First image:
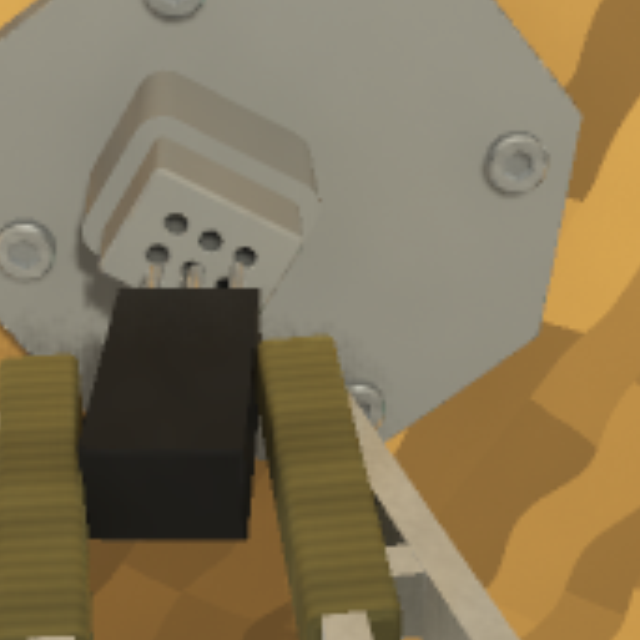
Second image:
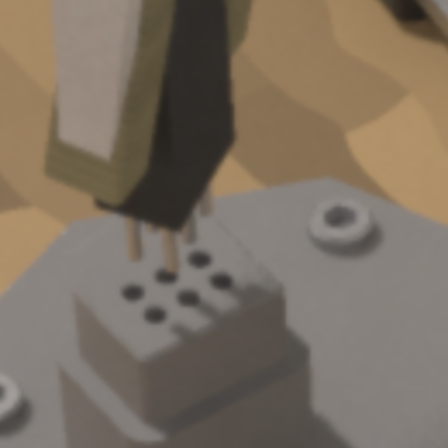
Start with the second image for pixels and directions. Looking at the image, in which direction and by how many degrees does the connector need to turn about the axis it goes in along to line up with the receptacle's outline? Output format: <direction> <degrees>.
clockwise 31

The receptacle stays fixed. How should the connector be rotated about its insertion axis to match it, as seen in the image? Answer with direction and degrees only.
clockwise 31 degrees

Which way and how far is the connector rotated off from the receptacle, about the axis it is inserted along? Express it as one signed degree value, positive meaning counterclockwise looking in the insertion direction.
+31°

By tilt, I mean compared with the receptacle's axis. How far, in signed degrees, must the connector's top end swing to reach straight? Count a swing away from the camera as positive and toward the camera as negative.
+5°

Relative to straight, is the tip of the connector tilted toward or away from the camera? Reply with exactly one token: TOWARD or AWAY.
AWAY
